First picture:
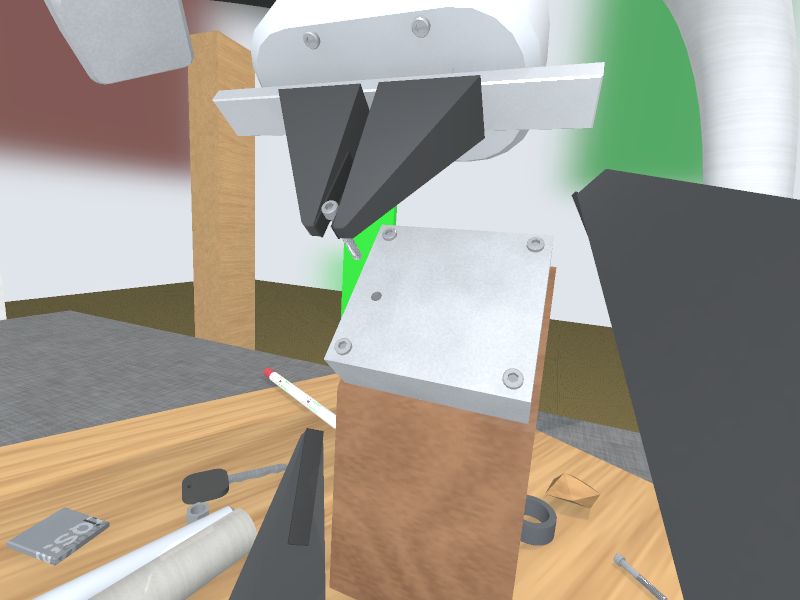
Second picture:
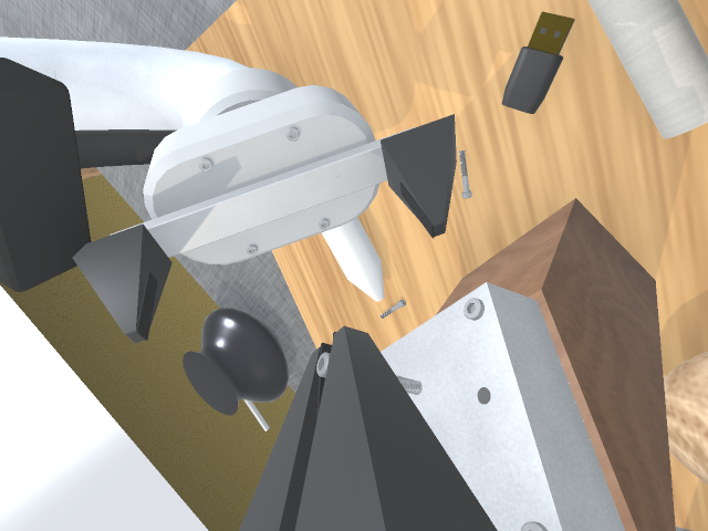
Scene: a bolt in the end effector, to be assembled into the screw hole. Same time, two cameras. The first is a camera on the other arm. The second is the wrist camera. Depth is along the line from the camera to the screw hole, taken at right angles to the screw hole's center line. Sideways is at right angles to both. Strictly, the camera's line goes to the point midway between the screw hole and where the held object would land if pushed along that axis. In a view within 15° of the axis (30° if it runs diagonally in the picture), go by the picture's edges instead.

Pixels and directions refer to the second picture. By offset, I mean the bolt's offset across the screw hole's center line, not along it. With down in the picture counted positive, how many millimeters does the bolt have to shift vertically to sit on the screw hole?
-0.8 mm
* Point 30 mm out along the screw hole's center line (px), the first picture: (347, 239)
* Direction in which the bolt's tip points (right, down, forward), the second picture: [0.87, 0.31, 0.39]
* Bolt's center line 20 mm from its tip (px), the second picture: (336, 367)
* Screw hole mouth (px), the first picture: (376, 296)
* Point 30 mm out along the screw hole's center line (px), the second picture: (381, 377)
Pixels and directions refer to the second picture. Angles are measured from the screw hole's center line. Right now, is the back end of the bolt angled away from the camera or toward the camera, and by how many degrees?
Away from the camera, 2 degrees
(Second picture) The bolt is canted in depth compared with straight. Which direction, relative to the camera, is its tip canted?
Toward the camera
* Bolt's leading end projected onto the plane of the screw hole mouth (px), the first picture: (376, 293)
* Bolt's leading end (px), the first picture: (357, 256)
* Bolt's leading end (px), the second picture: (418, 388)
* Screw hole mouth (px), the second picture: (483, 395)
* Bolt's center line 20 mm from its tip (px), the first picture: (333, 214)
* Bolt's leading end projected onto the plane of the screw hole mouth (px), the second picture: (486, 399)
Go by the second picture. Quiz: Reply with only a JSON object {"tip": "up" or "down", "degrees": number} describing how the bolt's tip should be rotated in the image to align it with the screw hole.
{"tip": "up", "degrees": 3}
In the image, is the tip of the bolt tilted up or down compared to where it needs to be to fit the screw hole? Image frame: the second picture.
down
